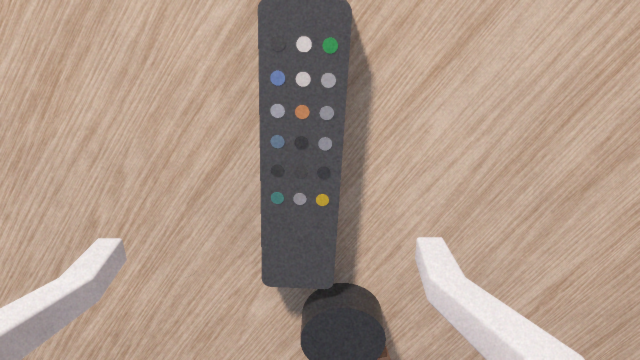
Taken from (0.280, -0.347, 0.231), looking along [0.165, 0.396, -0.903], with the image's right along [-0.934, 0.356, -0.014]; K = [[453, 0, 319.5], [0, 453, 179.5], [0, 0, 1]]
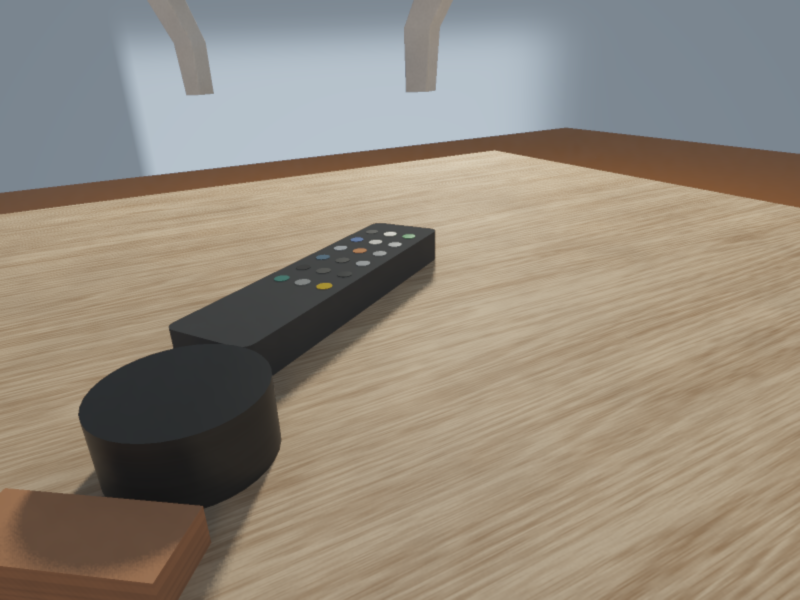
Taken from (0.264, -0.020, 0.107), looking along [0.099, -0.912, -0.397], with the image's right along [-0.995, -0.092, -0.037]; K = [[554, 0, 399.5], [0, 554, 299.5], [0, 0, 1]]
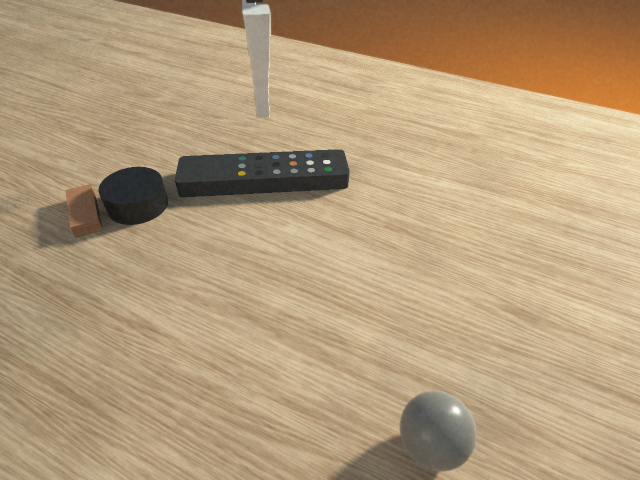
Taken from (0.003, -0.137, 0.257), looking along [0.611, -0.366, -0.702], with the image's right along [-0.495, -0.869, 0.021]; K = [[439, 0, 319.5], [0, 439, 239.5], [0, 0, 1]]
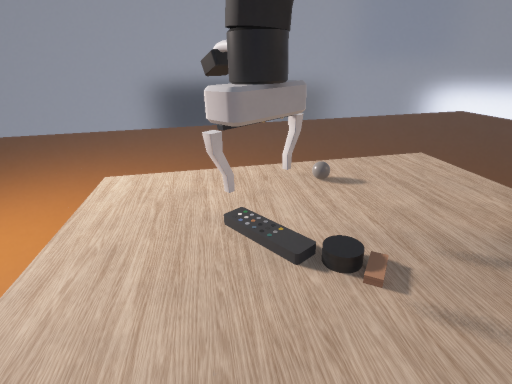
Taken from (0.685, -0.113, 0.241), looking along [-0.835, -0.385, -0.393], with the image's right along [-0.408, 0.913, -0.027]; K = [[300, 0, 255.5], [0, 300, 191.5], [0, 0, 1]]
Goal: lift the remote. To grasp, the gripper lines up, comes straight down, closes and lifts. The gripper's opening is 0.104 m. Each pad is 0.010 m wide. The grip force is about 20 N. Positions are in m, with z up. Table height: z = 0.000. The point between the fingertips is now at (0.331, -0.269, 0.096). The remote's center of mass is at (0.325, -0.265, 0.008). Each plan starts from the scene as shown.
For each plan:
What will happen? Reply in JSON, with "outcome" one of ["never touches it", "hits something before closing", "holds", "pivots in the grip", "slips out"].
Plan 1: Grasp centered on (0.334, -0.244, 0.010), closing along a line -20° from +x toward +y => {"outcome": "holds"}
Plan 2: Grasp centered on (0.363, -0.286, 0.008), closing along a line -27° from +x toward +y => {"outcome": "hits something before closing"}
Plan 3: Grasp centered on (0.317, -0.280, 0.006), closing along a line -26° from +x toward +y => {"outcome": "holds"}
